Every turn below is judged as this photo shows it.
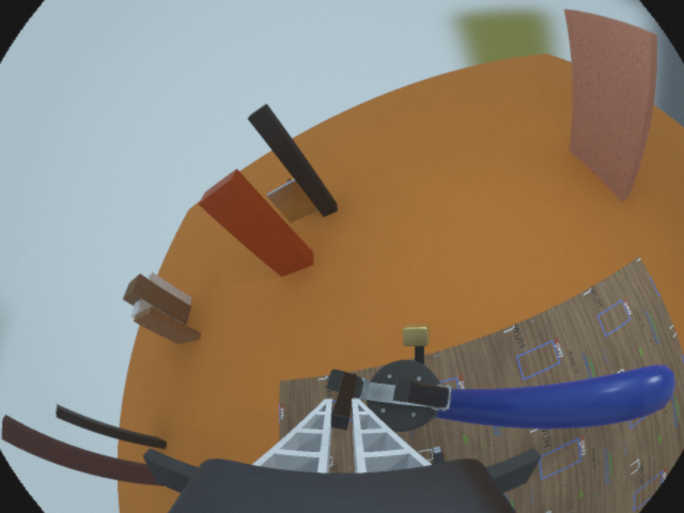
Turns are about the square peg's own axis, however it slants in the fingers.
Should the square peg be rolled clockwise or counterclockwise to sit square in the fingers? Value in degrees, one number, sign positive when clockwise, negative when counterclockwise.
-8
